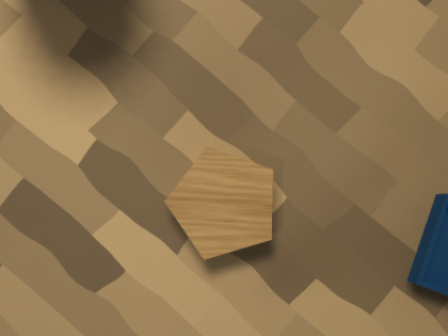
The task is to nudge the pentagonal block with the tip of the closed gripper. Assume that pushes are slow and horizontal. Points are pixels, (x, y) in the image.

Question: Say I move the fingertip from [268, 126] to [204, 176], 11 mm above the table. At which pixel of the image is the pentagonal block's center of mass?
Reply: [223, 203]

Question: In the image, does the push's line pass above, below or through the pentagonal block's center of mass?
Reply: Above it

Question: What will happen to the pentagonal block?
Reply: It slides, and turns counterclockwise by about 30° (seen from above).
